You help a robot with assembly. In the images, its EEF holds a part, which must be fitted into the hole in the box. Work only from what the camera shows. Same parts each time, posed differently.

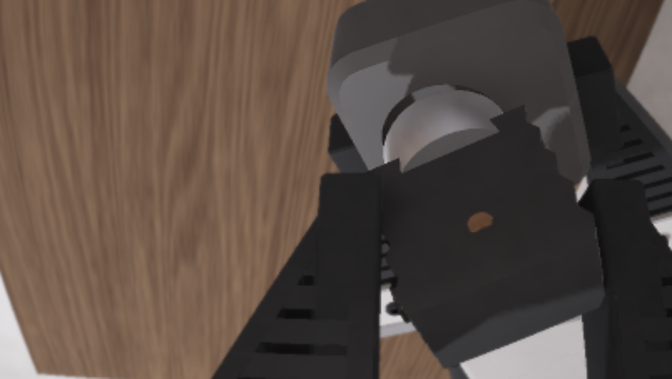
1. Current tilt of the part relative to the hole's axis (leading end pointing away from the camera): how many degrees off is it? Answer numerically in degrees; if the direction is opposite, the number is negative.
+1

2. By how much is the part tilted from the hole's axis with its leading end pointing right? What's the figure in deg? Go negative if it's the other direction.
-11

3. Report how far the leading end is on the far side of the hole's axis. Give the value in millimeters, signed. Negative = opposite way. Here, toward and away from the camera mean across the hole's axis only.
-2

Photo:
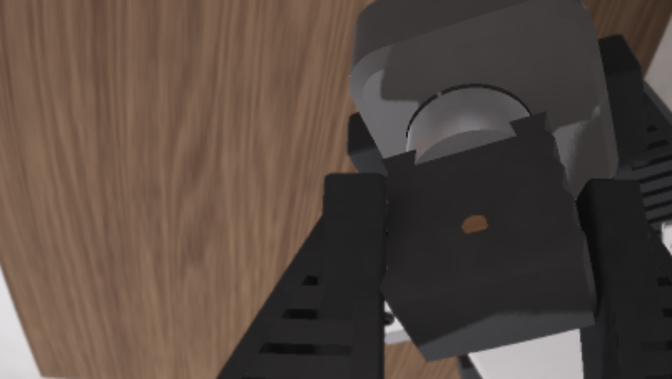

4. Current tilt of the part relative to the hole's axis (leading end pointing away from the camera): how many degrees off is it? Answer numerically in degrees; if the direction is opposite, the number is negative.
0

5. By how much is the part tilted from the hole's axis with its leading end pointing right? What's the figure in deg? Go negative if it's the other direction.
0

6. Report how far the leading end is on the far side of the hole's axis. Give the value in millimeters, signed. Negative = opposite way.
0

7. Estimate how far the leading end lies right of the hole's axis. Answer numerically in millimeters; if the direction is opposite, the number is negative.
0

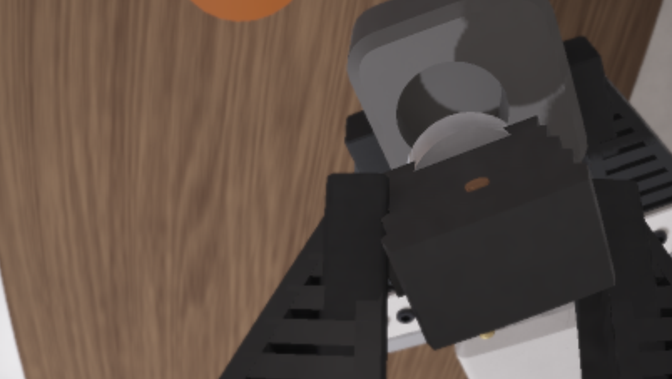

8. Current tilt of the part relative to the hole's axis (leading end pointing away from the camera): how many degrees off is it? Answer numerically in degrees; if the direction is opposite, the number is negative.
+12

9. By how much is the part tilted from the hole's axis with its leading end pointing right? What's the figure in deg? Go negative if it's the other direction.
-4

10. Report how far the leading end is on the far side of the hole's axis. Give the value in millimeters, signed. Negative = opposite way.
+4

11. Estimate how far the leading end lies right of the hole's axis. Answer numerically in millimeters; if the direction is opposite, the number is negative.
0

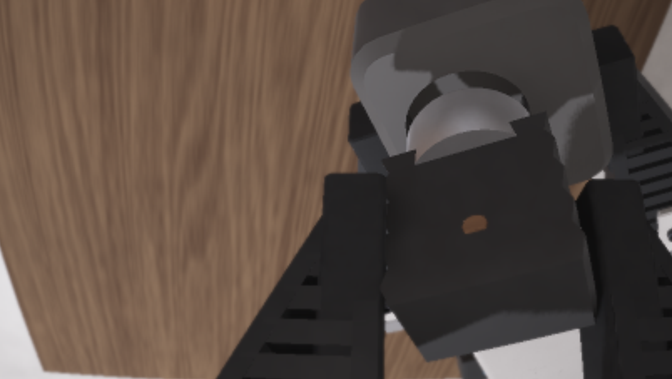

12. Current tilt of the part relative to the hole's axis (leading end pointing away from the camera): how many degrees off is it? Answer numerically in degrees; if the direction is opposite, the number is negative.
0

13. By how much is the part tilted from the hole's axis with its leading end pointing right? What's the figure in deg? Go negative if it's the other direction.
0

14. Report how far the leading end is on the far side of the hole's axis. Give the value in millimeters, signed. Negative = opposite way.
0

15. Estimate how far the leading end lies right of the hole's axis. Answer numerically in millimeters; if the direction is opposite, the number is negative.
0

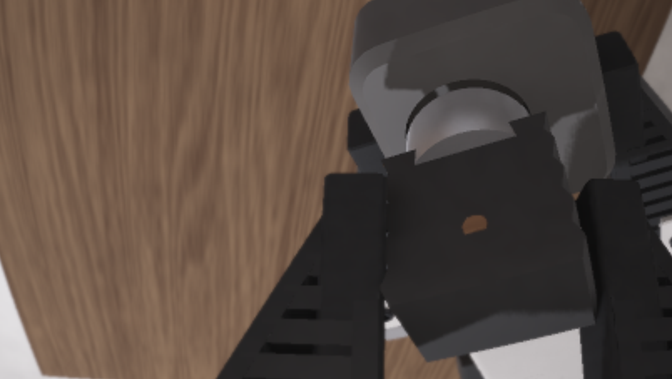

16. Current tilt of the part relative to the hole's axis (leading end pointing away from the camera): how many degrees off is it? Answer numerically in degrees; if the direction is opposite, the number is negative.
0

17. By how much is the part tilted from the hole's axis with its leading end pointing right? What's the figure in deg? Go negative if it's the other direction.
0

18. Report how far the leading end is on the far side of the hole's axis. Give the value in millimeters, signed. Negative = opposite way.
0

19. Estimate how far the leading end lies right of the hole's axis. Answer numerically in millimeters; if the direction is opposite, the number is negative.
0

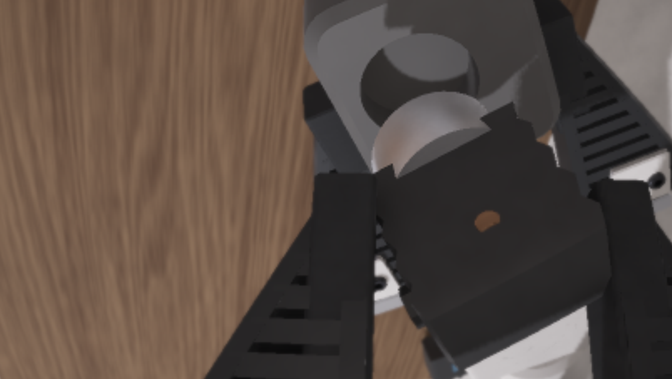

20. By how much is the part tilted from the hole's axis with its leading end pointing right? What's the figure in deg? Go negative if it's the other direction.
-10

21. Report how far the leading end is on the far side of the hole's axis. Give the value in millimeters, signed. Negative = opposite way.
+4

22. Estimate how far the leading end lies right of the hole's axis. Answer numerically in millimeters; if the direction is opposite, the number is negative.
-1
